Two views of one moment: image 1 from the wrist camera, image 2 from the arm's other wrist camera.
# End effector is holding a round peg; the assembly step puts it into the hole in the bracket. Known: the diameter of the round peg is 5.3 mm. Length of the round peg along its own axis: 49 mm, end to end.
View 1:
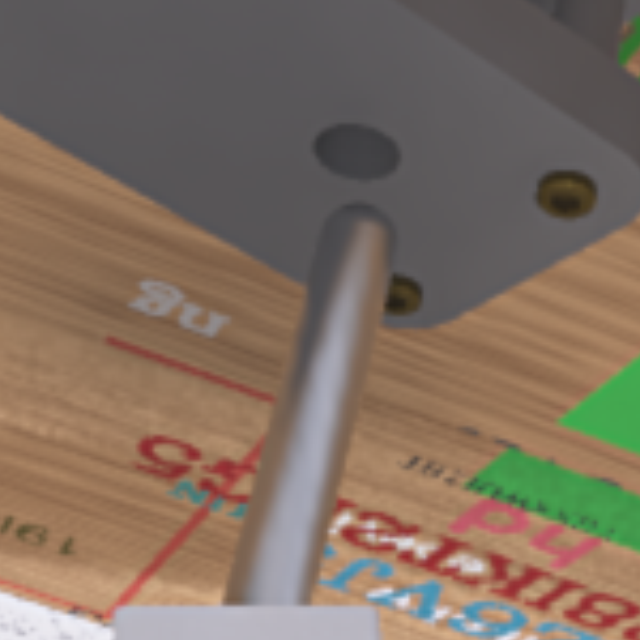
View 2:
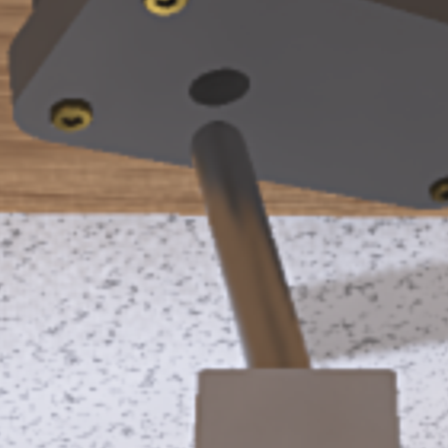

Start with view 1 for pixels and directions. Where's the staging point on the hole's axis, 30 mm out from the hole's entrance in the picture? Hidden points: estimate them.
(273, 546)

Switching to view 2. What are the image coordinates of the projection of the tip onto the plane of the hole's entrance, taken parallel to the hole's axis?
(204, 90)

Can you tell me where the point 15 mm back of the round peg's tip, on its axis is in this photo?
(247, 253)

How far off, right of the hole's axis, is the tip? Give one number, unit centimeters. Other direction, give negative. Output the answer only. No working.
-0.1

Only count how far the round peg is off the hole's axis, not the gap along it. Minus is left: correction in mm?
1 mm

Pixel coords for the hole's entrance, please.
(219, 87)

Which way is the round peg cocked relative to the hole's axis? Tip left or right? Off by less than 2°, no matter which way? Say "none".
Left

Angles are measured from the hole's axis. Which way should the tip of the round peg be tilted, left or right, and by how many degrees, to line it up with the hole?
Right, 3 degrees

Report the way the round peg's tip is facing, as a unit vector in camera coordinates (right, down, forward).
[-0.25, -0.74, 0.62]

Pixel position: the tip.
(212, 128)

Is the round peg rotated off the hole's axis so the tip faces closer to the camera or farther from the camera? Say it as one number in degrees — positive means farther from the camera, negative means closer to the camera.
6

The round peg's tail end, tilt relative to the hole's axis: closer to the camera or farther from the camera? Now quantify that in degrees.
6° closer

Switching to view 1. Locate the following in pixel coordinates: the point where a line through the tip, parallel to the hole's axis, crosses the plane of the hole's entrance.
(377, 156)

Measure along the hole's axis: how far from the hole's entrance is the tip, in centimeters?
0.5 cm

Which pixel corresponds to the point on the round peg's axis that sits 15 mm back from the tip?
(315, 410)

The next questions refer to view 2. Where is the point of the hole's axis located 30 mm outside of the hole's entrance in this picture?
(278, 368)

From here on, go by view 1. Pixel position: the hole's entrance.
(356, 152)

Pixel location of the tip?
(366, 209)
